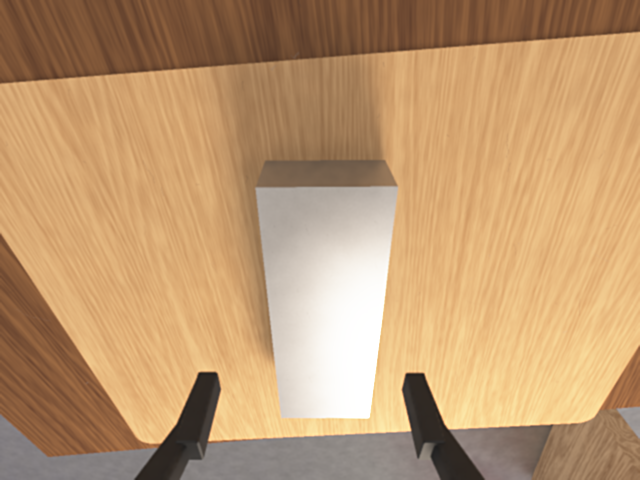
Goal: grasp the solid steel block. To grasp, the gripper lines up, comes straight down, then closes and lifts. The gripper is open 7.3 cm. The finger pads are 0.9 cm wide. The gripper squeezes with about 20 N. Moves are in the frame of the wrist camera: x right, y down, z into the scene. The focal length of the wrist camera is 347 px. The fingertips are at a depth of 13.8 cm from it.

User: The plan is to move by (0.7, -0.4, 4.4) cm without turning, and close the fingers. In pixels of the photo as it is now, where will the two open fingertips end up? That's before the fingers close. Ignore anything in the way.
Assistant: (257, 337) and (396, 338)

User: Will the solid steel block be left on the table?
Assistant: Yes.
